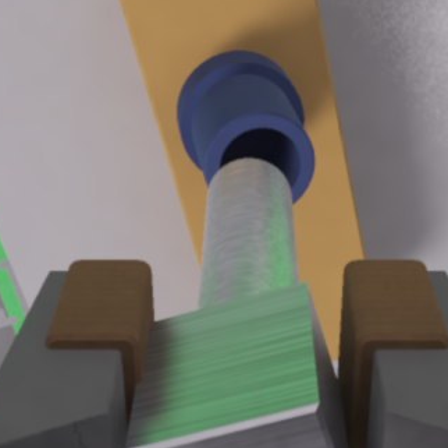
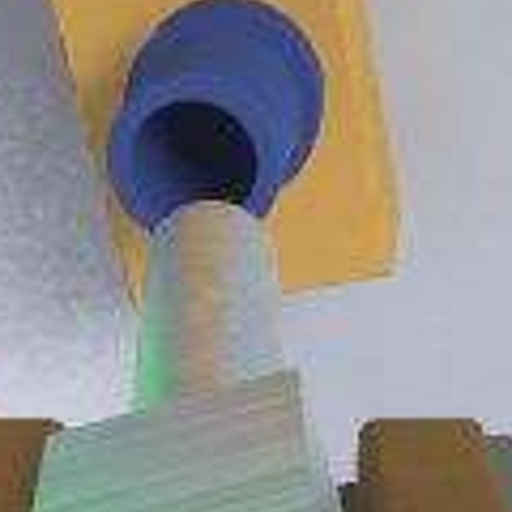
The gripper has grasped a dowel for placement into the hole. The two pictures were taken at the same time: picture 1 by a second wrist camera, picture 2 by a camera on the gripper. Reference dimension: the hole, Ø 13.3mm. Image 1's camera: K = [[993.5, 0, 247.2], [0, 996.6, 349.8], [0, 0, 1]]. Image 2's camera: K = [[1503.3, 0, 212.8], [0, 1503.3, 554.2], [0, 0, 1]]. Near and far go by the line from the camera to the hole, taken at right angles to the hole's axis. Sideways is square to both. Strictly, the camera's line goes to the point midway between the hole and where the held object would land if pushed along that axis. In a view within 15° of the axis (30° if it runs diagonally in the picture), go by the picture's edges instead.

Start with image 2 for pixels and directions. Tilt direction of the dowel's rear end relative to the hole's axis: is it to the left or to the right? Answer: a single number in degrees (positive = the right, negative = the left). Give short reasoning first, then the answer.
Tip at x=210, y=264
30 mm back along its center line: x=210, y=414
If it were straight, that would be at x=150, y=410
The difference has a component of 56.1 px to the right
At about 13.17 px/mm, that's 56.1 / 13.17 = 4.3 mm
Its rear end leans asin(4.3 / 30) = 8° that way, so its tip points to the left
So: 8
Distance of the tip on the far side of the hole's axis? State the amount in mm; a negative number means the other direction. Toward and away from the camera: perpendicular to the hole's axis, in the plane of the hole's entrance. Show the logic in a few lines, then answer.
Image 2: tip at x=210, y=264, hole at x=193, y=164
Image 1: tip at x=249, y=198, hole at x=260, y=167
Let g be the gap along the axis, d the offset away from image 2's camera, and s the offset to the right in image 2
s ≈ 5.6 mm
In image 2 it looks 7.1 mm out along the axis: 0.35 g + 0.94 d - 0.05 s = 7.1
In image 1 it looks 3.4 mm out along the axis: 0.42 g - 0.64 d - 0.65 s = 3.4
Solving: g = 18.3 mm, d = 1.0 mm
So: 1.0
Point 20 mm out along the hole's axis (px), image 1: x=282, y=221
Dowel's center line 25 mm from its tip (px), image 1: x=249, y=283
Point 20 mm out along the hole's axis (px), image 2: x=157, y=234
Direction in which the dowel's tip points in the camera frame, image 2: [0.00, -0.54, 0.84]
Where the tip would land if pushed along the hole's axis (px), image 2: x=238, y=198
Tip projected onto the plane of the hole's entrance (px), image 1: x=231, y=149
